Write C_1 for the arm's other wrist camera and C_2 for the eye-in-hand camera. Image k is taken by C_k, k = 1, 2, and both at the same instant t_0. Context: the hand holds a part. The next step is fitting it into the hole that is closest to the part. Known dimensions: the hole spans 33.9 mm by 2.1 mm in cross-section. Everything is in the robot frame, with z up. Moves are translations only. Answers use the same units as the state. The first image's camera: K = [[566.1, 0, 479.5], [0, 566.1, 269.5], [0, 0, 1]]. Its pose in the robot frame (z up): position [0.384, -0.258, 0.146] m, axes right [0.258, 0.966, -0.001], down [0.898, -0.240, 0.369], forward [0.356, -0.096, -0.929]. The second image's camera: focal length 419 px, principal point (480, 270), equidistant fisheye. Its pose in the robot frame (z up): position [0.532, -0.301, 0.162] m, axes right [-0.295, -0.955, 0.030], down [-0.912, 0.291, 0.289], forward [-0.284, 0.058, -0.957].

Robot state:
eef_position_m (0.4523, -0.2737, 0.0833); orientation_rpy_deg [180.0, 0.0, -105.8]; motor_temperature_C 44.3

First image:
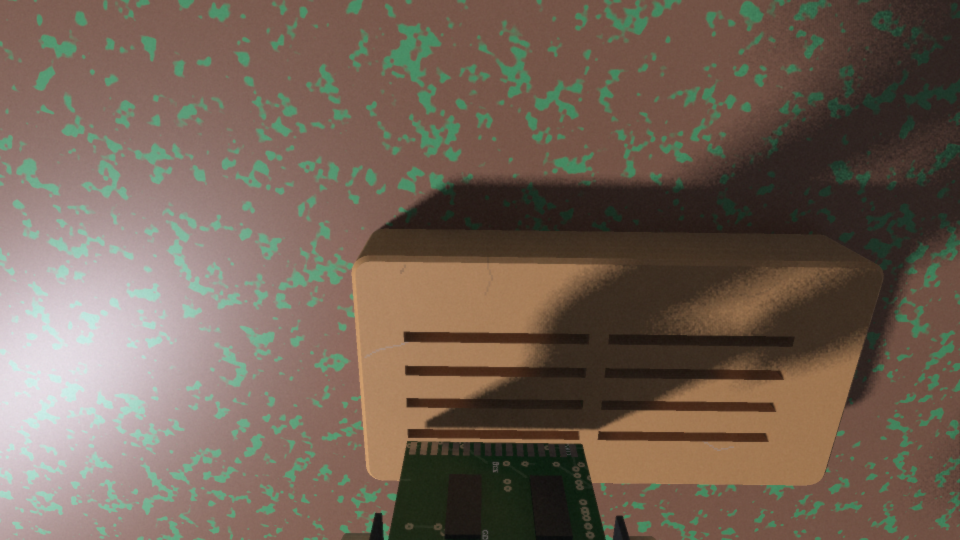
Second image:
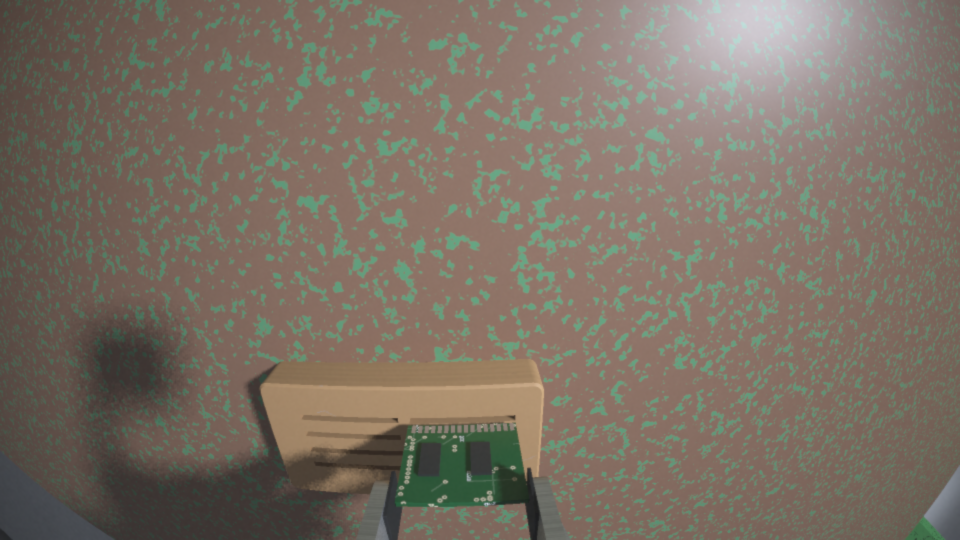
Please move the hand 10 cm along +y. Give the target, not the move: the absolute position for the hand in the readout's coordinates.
(0.4523, -0.1737, 0.0833)

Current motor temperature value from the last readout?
44.3 C

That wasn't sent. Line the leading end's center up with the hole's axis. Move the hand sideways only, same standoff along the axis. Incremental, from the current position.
(0.0001, -0.0001, 0.0000)
